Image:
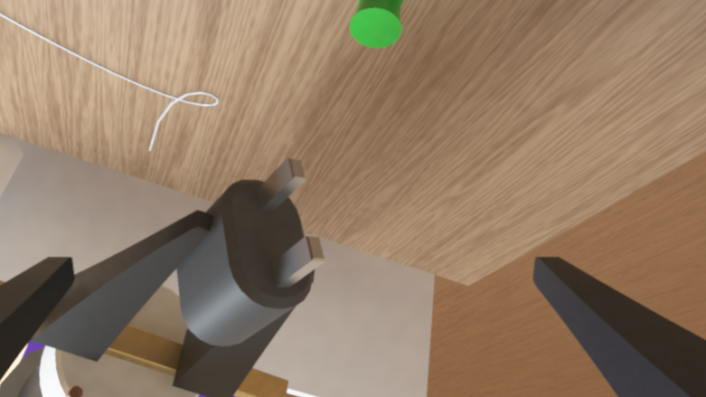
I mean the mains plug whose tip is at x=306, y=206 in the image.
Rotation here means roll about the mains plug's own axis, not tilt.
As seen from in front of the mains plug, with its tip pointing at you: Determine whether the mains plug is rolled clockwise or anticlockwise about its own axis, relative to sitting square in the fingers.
anticlockwise
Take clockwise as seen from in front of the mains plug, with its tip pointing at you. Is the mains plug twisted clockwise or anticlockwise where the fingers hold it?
anticlockwise
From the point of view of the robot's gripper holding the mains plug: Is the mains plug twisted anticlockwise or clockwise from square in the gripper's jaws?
clockwise
